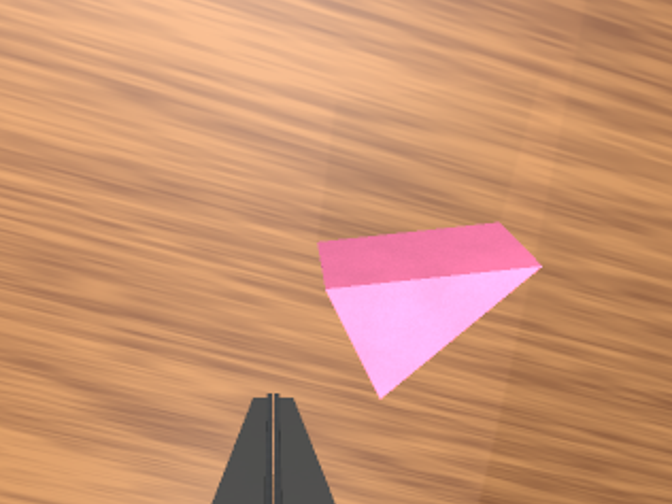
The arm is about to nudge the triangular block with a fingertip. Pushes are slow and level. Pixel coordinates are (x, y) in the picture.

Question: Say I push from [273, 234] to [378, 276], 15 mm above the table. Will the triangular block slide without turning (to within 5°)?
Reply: Yes.
